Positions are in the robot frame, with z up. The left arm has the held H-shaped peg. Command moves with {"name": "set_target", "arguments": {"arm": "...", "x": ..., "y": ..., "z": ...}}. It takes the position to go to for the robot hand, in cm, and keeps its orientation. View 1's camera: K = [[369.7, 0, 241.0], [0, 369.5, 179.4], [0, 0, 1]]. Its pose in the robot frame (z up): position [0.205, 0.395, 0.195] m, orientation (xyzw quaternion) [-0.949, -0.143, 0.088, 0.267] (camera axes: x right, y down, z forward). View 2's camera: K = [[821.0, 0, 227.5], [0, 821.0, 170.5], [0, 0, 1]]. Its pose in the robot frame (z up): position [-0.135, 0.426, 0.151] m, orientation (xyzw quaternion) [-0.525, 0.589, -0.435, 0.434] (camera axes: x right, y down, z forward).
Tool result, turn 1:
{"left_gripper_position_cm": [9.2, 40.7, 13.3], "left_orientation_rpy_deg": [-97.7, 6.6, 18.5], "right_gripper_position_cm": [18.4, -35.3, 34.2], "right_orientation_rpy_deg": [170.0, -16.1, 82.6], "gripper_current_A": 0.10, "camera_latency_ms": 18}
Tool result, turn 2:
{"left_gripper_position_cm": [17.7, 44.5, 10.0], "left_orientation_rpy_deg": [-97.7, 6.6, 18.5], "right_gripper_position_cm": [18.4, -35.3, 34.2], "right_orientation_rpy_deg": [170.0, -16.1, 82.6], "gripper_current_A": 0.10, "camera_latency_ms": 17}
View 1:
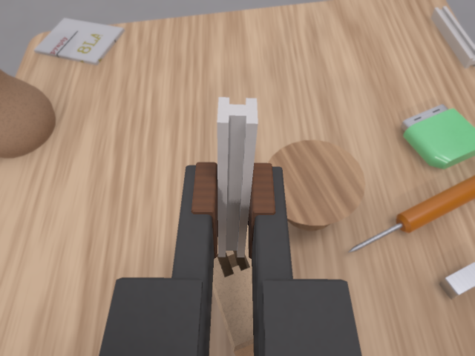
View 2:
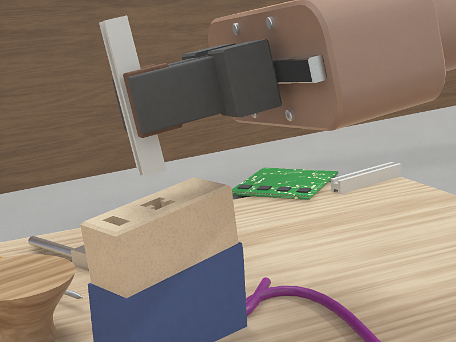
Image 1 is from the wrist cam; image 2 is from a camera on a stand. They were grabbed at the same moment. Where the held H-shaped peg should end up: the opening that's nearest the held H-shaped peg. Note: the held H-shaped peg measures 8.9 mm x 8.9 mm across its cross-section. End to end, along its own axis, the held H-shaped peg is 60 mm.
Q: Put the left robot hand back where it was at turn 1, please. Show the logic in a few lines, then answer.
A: Now at [17.7, 44.5, 10.0]
Move by [-8.5, -3.8, 3.3]
x: 17.7 - 8.5 = 9.2
y: 44.5 - 3.8 = 40.7
z: 10.0 + 3.3 = 13.3
Answer: {"name": "set_target", "arguments": {"arm": "left", "x": 9.2, "y": 40.7, "z": 13.3}}
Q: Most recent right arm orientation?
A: [170.0, -16.1, 82.6]
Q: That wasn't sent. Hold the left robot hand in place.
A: {"name": "set_target", "arguments": {"arm": "left", "x": 17.7, "y": 44.5, "z": 10.0}}
